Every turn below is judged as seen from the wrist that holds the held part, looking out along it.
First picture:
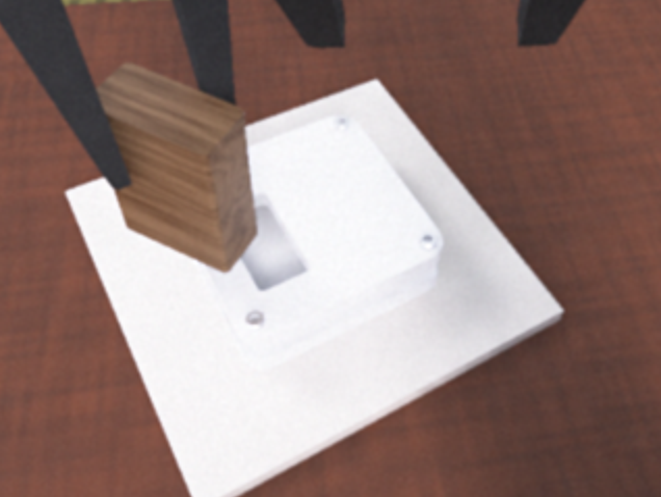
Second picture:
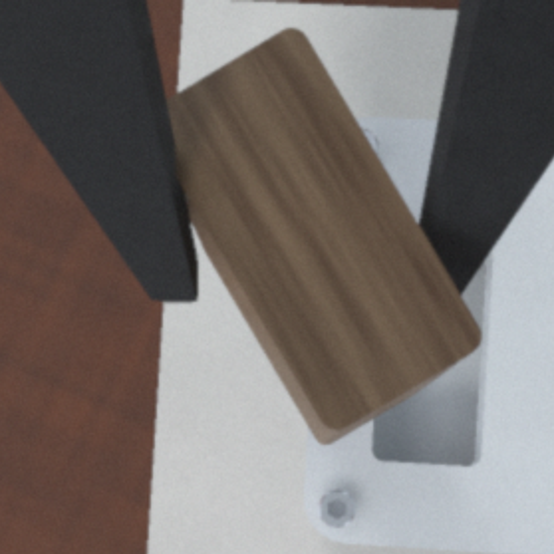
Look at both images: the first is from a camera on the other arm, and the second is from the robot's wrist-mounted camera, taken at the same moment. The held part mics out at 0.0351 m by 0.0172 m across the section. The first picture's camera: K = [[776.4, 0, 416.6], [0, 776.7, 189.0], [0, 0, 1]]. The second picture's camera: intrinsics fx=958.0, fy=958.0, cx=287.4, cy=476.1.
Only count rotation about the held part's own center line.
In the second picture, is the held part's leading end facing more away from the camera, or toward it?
away
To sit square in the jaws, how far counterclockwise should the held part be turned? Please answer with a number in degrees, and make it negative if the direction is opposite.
-30
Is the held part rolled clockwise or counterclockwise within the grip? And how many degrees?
counterclockwise, 30°
